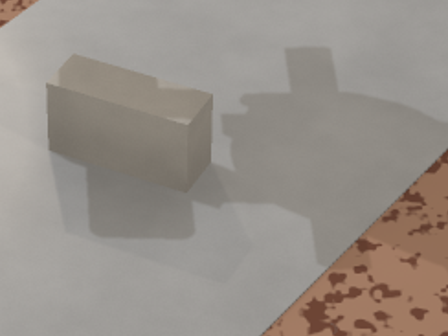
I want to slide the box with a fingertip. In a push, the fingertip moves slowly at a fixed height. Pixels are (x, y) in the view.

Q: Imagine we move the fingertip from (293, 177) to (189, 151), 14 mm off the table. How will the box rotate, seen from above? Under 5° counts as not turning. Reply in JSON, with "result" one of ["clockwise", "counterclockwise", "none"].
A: {"result": "none"}
